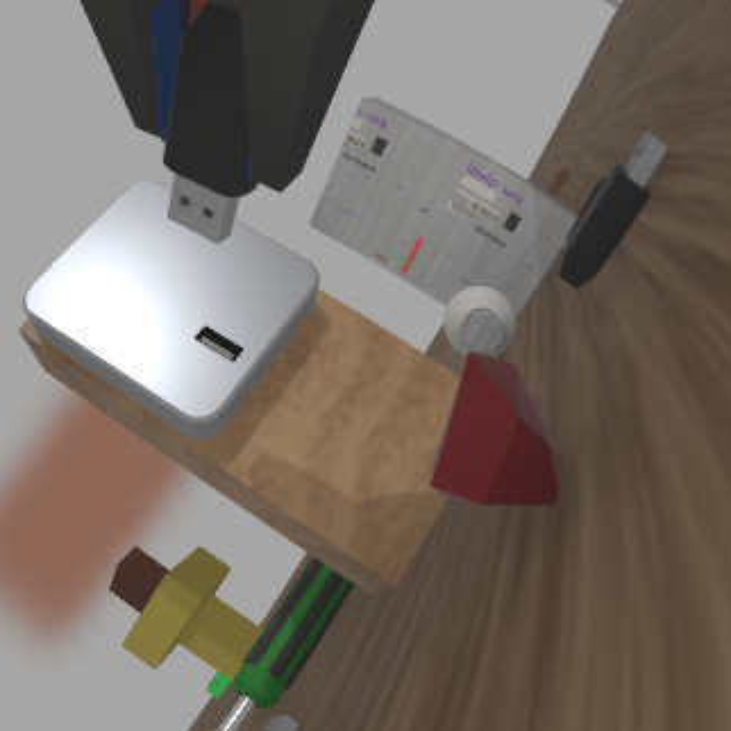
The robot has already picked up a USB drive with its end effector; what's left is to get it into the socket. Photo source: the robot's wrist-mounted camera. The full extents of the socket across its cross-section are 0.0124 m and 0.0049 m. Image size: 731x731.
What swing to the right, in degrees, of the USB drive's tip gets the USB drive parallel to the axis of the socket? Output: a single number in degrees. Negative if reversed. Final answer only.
11.8

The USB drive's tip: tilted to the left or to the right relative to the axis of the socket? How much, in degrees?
11.8° left

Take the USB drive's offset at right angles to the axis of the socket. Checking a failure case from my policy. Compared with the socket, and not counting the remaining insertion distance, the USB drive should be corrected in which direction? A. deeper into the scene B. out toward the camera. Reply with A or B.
B

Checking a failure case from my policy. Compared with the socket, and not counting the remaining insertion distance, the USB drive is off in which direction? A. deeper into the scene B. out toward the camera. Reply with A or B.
A

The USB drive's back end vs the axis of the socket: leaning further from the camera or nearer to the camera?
further

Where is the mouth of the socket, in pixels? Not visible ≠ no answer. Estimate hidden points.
[219, 343]

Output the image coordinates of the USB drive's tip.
[198, 227]

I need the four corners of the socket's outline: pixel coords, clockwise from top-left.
[205, 325], [244, 349], [233, 363], [193, 338]

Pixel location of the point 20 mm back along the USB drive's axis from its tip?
[217, 136]

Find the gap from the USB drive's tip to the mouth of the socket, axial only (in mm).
44.1

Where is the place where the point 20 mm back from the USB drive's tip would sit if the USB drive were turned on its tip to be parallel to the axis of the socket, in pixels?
[193, 151]

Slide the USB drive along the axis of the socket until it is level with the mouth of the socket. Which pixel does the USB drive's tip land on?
[205, 336]

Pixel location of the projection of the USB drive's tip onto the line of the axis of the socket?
[216, 234]
